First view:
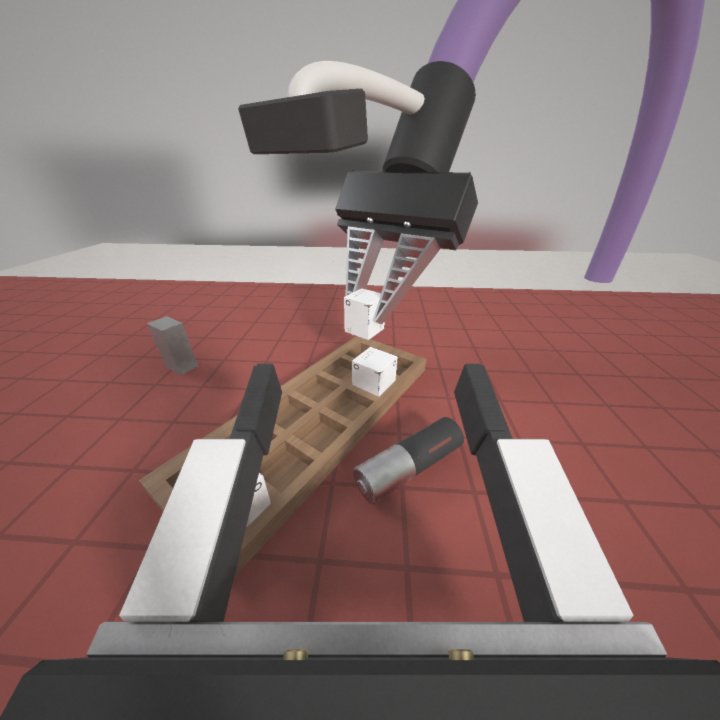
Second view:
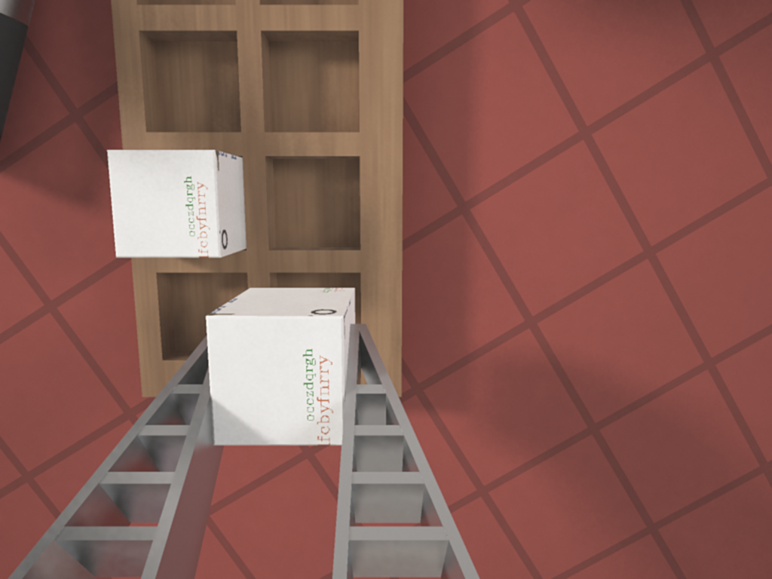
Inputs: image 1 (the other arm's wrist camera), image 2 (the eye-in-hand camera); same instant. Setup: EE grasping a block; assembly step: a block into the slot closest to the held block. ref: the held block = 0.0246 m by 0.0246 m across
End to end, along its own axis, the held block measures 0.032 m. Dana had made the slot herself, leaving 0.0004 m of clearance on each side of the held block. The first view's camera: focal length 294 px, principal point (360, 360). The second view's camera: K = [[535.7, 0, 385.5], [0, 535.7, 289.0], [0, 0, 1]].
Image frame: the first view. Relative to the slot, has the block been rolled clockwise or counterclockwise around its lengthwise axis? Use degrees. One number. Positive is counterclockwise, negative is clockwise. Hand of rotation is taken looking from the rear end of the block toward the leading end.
0
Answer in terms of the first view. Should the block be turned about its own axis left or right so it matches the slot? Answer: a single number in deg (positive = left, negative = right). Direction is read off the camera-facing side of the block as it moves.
0
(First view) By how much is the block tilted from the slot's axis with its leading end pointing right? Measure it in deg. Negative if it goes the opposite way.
0
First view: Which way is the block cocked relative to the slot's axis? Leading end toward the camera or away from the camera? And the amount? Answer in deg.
0 degrees
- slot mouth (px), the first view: (364, 352)
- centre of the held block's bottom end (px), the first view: (364, 330)
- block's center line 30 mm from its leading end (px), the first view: (365, 297)
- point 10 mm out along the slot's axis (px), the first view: (364, 343)
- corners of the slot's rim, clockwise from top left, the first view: (344, 354), (360, 342), (383, 350), (367, 363)
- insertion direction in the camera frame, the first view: [0.00, 0.83, 0.55]
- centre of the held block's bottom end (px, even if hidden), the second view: (304, 338)
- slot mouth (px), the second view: (316, 317)
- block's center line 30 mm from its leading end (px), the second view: (278, 379)
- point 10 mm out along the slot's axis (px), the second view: (311, 325)
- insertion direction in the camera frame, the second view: [0.00, -0.17, 0.99]
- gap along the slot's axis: 22.6 mm
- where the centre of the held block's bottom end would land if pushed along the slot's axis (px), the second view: (316, 317)
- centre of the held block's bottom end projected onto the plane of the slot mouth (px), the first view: (364, 352)
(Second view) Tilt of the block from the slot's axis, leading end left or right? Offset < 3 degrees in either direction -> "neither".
neither
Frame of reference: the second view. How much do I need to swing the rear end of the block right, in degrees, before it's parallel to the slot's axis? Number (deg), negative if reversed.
0
